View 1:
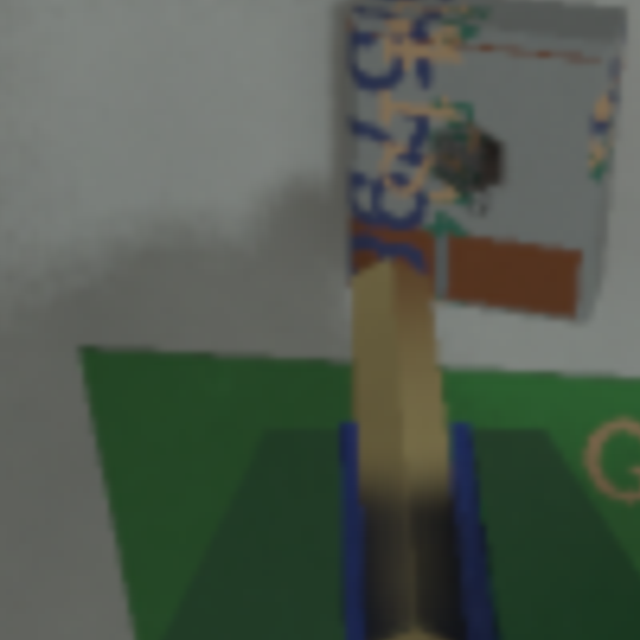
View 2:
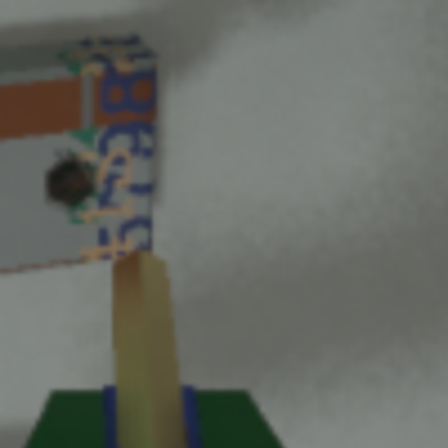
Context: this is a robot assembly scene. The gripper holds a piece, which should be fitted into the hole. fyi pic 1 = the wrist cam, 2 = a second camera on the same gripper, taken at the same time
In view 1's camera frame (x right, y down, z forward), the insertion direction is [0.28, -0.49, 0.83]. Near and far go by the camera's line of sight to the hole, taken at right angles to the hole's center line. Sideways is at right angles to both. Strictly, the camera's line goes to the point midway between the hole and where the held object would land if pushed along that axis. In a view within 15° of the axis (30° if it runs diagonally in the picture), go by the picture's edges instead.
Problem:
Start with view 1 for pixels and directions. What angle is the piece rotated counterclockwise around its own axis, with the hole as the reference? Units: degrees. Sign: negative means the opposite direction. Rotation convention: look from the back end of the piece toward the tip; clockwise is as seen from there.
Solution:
0

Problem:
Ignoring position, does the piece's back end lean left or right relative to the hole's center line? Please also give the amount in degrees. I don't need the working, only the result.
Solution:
15° right

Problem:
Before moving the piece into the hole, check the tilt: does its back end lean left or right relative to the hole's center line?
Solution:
Right
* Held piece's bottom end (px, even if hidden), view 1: (390, 294)
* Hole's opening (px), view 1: (465, 163)
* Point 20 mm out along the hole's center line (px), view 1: (412, 264)
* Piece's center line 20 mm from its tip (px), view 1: (399, 436)
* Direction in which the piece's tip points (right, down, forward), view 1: [0.00, -0.52, 0.86]
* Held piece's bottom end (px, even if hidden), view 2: (139, 274)
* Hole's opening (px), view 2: (74, 184)
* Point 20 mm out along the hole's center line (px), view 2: (120, 256)
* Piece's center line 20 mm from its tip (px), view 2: (145, 372)
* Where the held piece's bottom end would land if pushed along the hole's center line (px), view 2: (78, 181)
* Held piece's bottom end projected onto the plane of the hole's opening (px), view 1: (458, 165)

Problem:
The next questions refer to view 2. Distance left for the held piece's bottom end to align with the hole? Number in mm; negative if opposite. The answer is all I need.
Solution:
0.7
